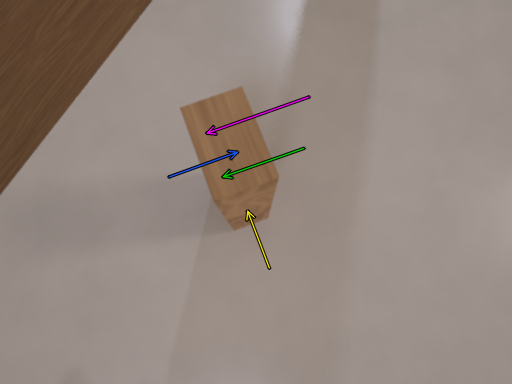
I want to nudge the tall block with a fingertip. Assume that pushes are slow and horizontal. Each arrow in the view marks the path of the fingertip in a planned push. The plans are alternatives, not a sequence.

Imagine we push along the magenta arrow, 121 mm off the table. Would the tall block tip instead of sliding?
Yes

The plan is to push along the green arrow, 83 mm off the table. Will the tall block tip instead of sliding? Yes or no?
Yes
